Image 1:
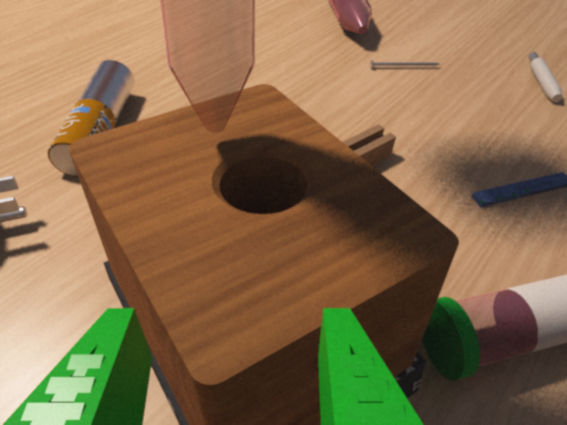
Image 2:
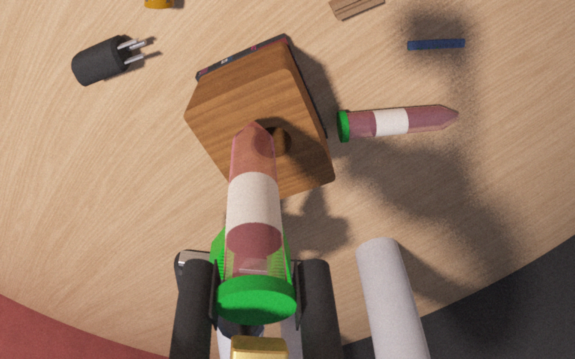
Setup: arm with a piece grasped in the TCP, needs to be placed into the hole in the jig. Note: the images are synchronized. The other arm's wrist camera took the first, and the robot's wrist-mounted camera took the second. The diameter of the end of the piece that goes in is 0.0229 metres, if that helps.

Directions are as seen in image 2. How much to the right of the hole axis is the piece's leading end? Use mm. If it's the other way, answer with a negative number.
-12.5

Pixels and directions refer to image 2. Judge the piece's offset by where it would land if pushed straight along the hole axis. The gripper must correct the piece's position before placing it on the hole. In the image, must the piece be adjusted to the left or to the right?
To the right

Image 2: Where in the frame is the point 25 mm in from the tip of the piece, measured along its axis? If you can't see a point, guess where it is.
(253, 149)

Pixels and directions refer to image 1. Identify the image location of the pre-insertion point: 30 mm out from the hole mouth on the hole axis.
(261, 80)

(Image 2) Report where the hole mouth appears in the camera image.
(272, 144)

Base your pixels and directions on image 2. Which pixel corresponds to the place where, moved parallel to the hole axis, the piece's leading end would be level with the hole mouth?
(253, 120)

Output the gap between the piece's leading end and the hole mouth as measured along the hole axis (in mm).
5.9 mm

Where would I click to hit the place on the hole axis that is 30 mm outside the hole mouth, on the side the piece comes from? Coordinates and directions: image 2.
(273, 174)

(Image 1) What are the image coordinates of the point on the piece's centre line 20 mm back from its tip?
(211, 63)

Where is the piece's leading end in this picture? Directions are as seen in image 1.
(215, 126)

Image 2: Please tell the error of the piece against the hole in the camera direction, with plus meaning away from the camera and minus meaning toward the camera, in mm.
-18.1 mm

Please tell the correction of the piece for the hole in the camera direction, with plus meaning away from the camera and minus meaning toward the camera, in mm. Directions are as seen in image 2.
+18.1 mm

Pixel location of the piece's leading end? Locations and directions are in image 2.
(253, 125)

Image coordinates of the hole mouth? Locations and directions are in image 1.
(263, 178)

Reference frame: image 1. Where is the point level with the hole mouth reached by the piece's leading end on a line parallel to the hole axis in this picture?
(216, 143)
